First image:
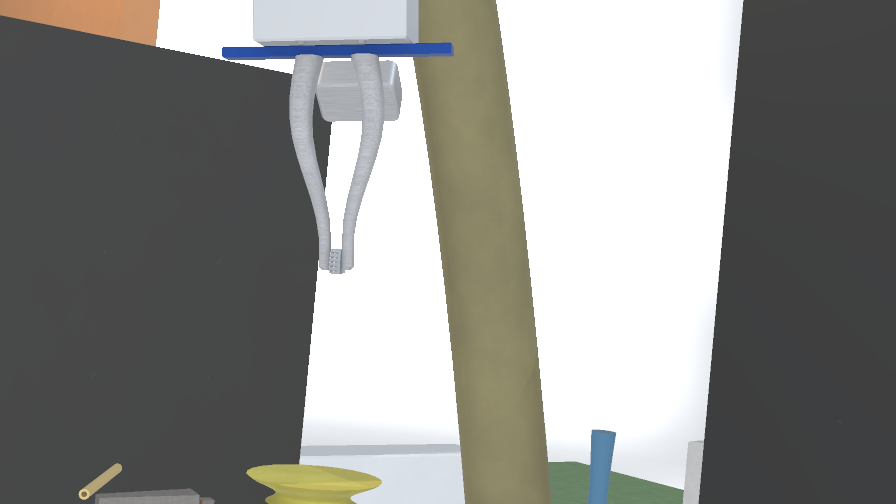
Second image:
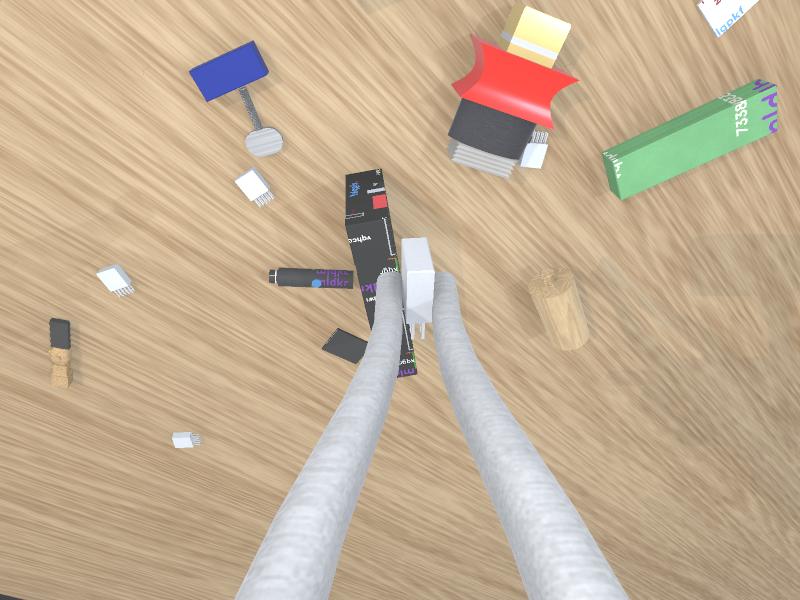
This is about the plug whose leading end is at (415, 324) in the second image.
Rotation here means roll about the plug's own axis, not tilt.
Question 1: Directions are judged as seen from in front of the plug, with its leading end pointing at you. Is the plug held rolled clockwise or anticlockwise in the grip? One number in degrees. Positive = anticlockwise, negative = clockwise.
-5
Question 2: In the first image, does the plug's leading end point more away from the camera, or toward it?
Toward
